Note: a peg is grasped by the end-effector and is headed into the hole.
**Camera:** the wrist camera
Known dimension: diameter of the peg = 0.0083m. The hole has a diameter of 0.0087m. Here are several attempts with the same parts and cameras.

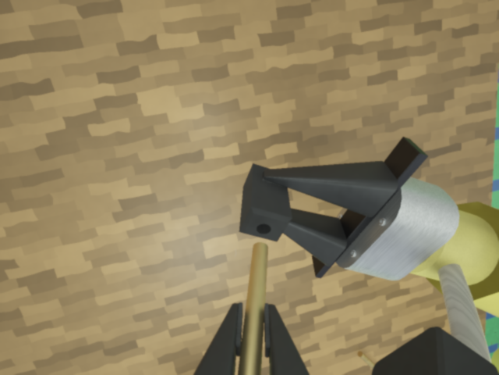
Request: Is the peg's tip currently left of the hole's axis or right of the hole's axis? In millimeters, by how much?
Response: left, 1.8 mm
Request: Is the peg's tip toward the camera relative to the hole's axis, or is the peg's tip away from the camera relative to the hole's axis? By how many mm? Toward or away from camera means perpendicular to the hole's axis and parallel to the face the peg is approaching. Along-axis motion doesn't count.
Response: toward, 2.2 mm
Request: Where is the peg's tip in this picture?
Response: [260, 247]
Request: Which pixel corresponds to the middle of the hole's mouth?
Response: [263, 229]
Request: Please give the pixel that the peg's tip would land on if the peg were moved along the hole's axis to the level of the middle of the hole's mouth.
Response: [260, 226]

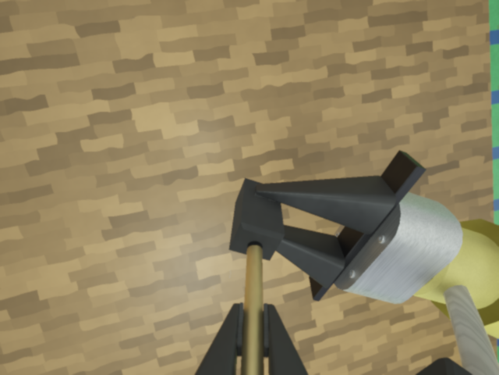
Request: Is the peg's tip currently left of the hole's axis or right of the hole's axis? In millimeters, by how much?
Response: 0.0 mm
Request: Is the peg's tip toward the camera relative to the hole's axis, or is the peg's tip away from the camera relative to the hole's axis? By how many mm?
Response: 0.0 mm
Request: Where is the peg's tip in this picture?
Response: [254, 250]
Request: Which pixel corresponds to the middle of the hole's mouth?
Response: [254, 246]
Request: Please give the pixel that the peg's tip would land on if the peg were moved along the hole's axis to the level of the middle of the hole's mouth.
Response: [254, 246]

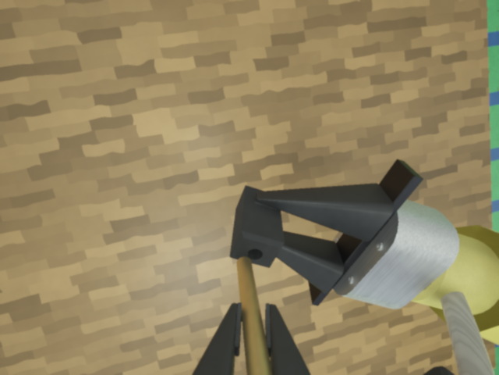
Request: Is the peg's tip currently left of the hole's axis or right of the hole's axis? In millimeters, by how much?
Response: left, 5.9 mm
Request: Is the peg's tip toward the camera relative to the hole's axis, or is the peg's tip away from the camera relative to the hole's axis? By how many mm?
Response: away, 2.8 mm
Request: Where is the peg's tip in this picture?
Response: [244, 263]
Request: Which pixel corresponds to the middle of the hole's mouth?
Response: [255, 254]
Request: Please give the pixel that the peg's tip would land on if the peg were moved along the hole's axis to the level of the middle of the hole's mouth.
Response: [244, 257]
